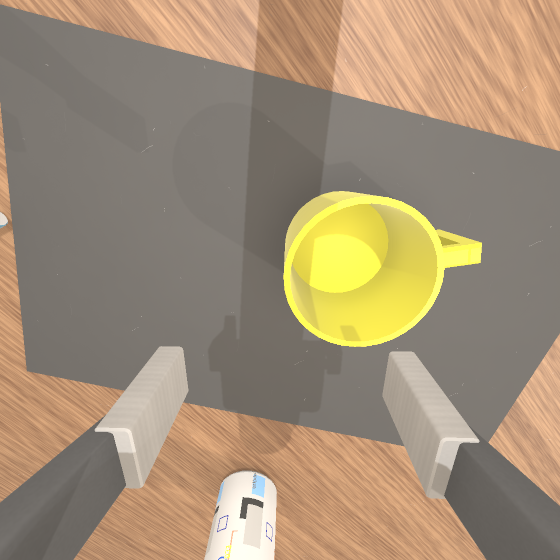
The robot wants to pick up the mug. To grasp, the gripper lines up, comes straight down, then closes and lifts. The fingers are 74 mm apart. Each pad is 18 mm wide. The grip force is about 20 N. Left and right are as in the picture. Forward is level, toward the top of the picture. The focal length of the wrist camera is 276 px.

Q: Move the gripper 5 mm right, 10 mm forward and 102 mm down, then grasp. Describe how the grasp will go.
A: It's held firmly, and lifts cleanly.
